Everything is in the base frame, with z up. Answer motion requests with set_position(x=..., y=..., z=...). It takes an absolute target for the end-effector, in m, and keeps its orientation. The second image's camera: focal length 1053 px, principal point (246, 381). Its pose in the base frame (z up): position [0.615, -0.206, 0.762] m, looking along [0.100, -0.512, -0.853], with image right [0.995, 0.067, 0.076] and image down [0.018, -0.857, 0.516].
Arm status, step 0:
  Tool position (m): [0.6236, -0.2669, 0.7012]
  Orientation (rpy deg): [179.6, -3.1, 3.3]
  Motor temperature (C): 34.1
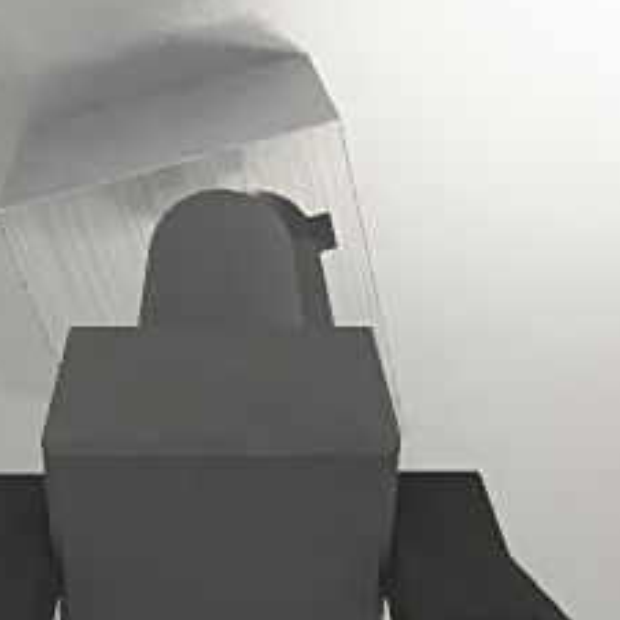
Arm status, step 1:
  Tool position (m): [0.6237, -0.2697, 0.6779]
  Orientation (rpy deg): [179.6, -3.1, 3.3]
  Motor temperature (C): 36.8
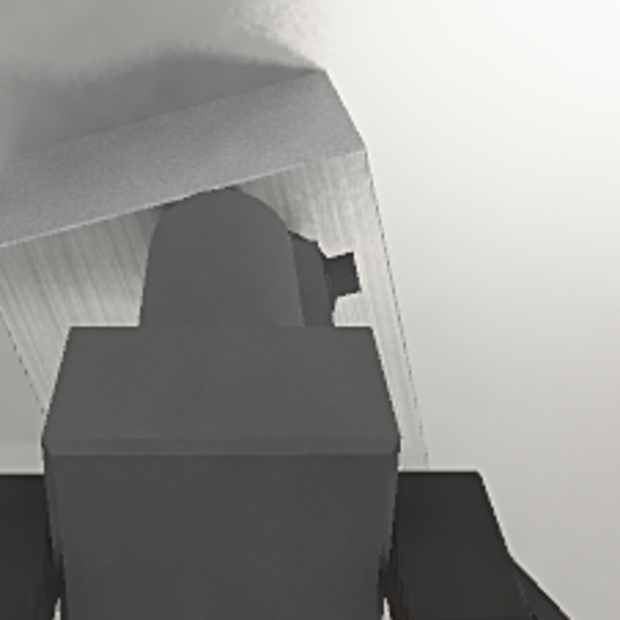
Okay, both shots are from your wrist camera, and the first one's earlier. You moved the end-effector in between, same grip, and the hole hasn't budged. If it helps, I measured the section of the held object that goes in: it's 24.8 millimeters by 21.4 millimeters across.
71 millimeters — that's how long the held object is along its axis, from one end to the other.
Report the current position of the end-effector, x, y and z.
[0.6237, -0.2697, 0.6779]
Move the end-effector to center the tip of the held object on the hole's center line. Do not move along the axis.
set_position(x=0.6313, y=-0.2783, z=0.6779)
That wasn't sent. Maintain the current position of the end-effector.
set_position(x=0.6237, y=-0.2697, z=0.6779)
